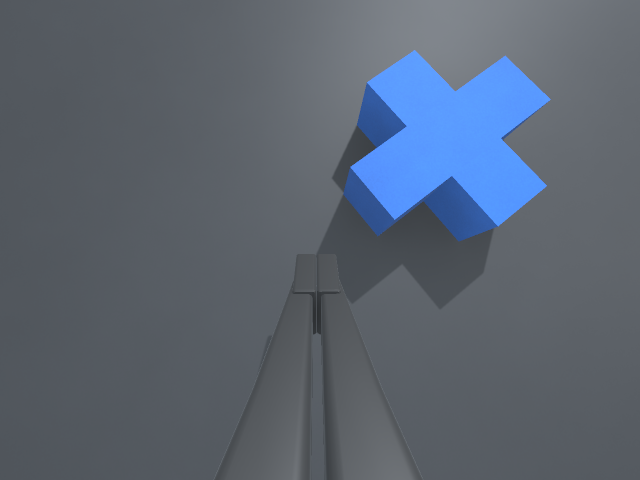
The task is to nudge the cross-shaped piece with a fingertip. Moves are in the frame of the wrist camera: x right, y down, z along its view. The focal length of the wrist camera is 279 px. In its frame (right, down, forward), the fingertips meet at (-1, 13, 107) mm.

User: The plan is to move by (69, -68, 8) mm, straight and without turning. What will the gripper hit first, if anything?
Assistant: The cross-shaped piece

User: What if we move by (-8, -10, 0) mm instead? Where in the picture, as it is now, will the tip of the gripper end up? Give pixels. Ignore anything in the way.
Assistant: (294, 249)

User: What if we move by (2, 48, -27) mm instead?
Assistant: (320, 452)
